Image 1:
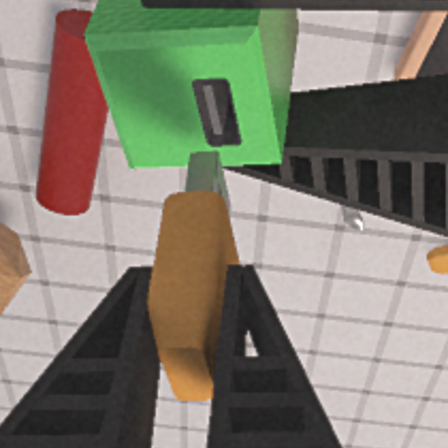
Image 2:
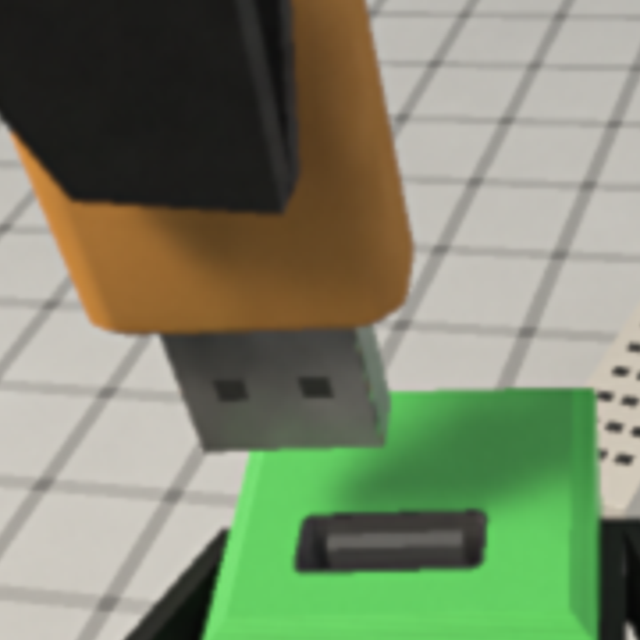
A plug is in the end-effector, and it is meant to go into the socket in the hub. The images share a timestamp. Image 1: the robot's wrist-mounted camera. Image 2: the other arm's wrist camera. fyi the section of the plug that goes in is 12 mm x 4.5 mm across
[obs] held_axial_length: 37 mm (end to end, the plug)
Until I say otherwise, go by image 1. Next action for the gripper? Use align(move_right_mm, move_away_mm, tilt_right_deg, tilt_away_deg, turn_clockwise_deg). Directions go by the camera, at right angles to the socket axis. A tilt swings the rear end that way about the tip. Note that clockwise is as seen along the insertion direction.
align(-1.1, -4.6, -3, 0, -1)

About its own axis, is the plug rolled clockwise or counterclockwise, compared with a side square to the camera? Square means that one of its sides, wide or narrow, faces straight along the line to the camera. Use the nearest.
counterclockwise

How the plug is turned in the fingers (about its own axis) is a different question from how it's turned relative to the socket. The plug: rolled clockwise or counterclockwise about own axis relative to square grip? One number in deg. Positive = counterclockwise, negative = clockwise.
4.7
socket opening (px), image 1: [217, 113]
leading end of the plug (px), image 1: [211, 179]
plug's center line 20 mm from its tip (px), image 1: [199, 276]
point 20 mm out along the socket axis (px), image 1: [199, 199]
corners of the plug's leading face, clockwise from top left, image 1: [189, 151], [218, 149], [231, 206], [204, 208]
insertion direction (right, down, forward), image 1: [0.05, -0.74, 0.67]
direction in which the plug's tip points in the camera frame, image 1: [-0.01, -0.76, 0.65]
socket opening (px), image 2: [391, 541]
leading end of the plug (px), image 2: [298, 428]
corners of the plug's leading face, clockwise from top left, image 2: [214, 407], [392, 401], [385, 449], [201, 455]
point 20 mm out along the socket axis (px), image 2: [345, 315]
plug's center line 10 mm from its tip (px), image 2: [263, 311]
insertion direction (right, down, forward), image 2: [0.01, 0.70, 0.72]
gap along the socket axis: 10.4 mm
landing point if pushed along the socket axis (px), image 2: [325, 538]
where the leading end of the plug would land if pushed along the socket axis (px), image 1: [220, 136]
